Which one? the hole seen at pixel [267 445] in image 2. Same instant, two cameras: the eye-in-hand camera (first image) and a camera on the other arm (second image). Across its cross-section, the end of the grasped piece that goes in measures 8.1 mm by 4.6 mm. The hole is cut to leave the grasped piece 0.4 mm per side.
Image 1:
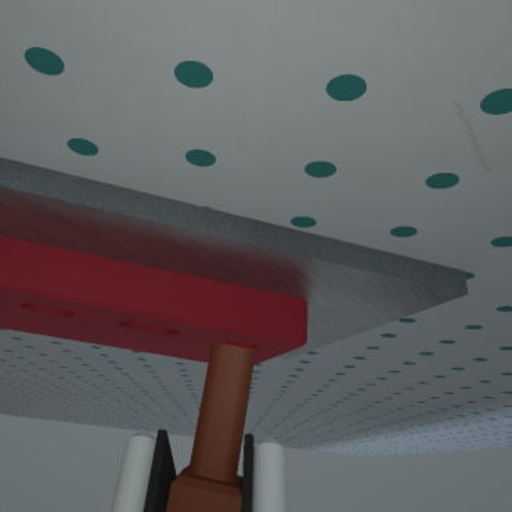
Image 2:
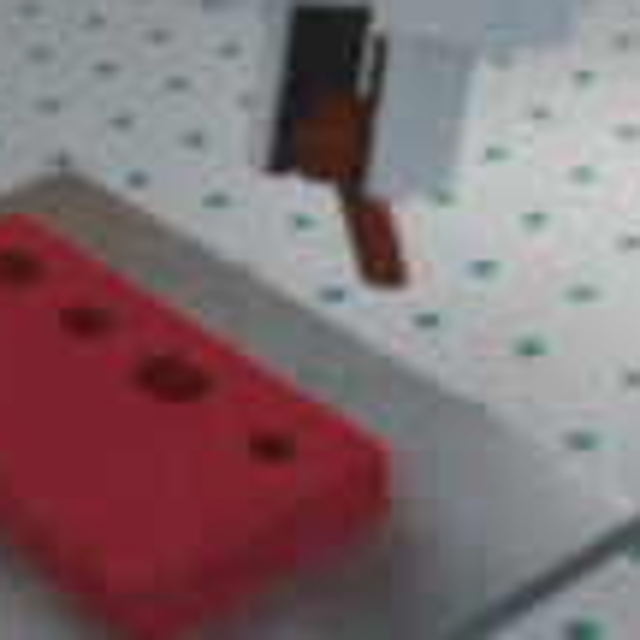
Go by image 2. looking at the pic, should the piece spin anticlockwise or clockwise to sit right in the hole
clockwise
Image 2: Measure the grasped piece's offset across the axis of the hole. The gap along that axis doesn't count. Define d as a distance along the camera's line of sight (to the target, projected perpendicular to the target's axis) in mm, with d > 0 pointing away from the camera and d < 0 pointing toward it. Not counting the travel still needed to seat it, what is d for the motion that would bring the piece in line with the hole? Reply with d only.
-30
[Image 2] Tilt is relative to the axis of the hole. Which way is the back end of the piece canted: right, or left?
It's canted left.
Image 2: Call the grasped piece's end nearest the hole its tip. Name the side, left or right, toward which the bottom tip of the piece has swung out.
right
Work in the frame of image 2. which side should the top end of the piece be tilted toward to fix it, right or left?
right
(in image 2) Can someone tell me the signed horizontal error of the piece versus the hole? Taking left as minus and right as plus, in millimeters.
+19 mm
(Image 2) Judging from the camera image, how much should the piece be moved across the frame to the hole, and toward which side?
19 mm toward the left
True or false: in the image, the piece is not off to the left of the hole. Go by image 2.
True
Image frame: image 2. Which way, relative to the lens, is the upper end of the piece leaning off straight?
Toward the lens
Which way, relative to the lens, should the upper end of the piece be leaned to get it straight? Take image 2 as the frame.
Away from the lens
